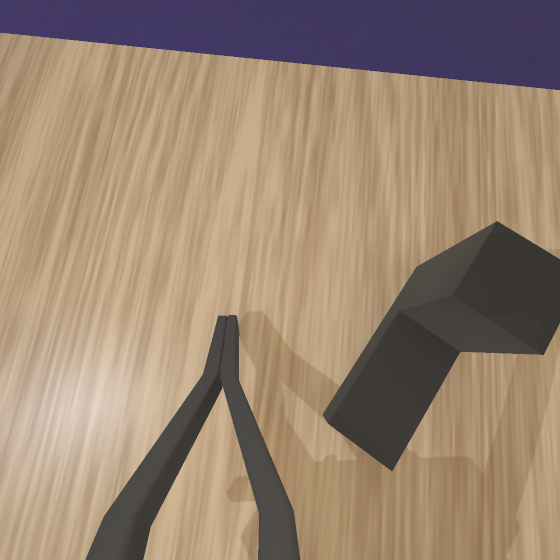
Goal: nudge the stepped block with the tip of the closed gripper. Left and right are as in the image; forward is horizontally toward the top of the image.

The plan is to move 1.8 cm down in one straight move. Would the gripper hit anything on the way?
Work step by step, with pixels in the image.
Path of the gripper's tip: (228, 324) to (234, 326)
Height above the table: 1.2 cm to -0.5 cm
After 0.9 cm, a finger hits the table at (239, 332).
Answer: Yes

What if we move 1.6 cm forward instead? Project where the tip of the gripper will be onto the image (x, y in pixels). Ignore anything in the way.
(230, 288)
